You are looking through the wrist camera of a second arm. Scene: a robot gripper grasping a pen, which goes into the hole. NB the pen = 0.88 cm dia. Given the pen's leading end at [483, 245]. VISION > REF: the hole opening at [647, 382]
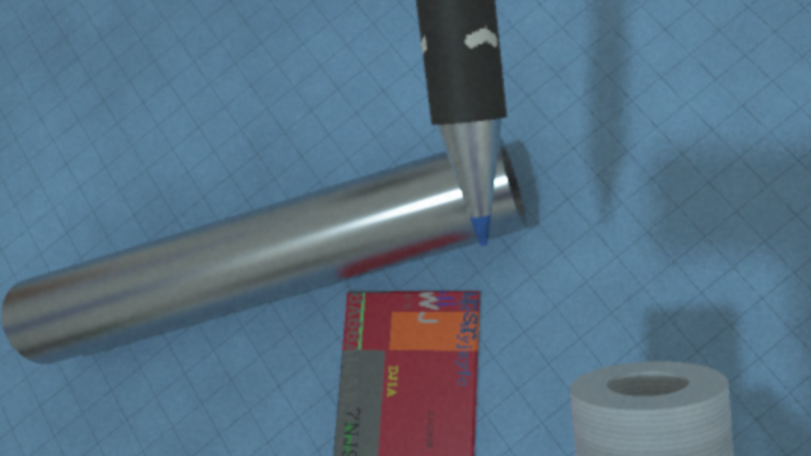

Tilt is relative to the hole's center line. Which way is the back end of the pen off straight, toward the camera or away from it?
Toward the camera, by 8°.
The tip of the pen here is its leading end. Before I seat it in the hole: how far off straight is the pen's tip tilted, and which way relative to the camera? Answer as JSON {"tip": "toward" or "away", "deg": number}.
{"tip": "away", "deg": 8}
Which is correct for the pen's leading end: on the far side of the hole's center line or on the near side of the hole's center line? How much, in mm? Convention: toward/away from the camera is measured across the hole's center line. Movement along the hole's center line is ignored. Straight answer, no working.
Near side, 2 mm
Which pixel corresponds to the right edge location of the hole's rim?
[688, 379]
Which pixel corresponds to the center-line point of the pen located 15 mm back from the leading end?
[469, 118]
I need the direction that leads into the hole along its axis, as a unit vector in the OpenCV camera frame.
[0.09, 0.99, 0.07]
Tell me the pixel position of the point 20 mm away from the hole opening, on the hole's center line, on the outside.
[634, 222]
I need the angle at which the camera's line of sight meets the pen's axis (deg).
77 deg
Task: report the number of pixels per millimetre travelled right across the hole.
8.1
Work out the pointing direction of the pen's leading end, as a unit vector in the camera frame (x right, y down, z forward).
[0.10, 0.97, 0.21]
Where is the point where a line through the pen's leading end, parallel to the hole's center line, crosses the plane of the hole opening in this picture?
[498, 400]
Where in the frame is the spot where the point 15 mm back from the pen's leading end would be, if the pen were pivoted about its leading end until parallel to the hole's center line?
[471, 119]
